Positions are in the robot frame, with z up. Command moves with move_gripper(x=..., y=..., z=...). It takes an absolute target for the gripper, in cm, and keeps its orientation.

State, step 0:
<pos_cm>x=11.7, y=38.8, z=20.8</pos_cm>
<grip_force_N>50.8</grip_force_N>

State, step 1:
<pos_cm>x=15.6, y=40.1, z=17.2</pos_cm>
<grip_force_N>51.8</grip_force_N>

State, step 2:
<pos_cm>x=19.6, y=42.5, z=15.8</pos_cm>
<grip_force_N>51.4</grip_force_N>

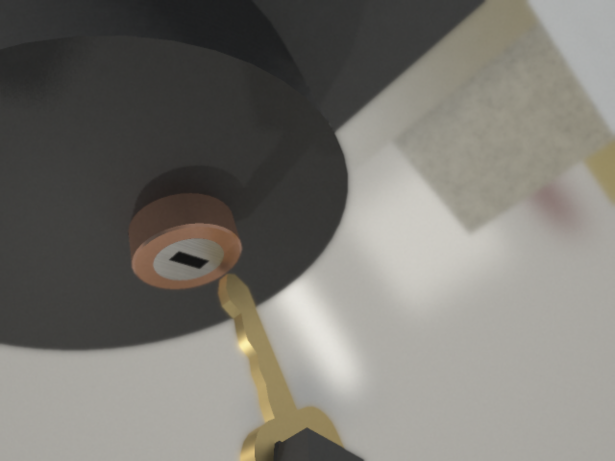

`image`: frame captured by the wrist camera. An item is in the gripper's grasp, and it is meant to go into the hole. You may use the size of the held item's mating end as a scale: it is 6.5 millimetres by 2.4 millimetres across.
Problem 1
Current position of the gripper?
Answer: x=19.6, y=42.5, z=15.8
